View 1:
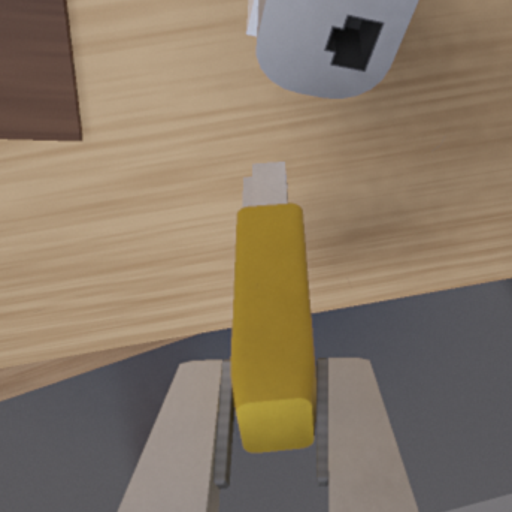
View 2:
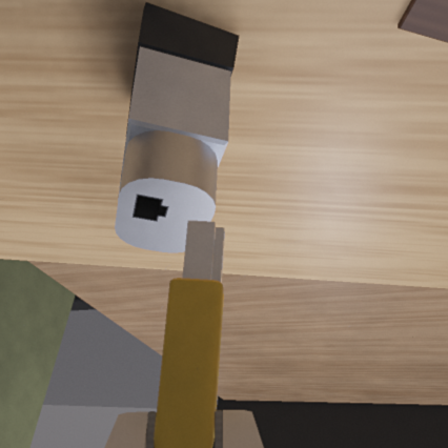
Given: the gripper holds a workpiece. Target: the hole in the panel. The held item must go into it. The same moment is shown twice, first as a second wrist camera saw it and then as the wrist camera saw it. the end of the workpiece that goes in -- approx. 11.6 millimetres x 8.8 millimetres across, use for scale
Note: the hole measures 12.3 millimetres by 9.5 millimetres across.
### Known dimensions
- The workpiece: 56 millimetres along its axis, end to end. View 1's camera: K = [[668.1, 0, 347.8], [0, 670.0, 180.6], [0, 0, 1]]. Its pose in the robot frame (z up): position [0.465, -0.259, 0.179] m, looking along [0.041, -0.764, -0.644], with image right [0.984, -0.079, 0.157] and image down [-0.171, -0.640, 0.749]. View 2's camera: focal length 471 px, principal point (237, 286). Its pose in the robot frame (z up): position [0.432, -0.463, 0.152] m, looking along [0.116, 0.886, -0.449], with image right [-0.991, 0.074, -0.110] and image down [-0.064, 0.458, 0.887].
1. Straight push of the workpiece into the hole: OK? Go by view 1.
No. Tilt the workpiece's back end 2° left and 9° away from the camera, pivoting on its leading end. Roll it 16° clockwise, as seen from its back end. Move the workpiece 19 mm right and 20 mm toward the camera. Then push it straight in.
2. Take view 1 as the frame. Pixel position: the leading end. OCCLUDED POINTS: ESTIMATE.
(271, 184)
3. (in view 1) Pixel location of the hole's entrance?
(356, 44)
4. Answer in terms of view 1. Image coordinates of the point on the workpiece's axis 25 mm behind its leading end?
(272, 270)
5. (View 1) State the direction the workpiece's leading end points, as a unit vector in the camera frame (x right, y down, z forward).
[-0.10, -0.62, 0.78]
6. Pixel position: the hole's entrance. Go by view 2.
(147, 208)
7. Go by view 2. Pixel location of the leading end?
(203, 229)
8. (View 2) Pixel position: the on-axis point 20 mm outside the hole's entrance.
(140, 265)
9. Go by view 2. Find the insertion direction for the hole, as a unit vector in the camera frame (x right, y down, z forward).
[0.02, -0.90, 0.43]
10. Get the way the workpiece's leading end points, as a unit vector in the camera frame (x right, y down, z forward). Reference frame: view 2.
[0.06, -0.96, 0.27]
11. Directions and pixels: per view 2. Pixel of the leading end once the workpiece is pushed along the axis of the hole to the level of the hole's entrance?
(206, 166)
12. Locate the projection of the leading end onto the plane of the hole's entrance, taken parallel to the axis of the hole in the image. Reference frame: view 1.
(271, 119)
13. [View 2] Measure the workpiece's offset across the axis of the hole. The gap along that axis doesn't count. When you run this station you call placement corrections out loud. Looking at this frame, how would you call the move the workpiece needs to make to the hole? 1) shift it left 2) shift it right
1
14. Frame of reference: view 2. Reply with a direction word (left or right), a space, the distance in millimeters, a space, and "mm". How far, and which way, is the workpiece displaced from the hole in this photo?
right 16 mm
